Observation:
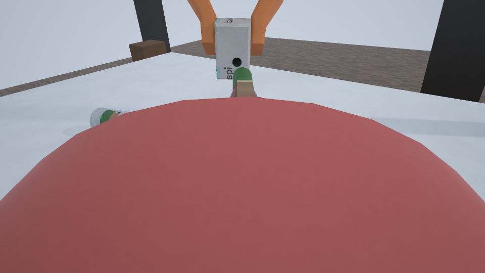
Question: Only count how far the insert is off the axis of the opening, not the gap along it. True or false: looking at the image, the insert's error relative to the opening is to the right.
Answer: True
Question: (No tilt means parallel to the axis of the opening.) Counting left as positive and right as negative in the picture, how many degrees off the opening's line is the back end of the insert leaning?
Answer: -2.0°
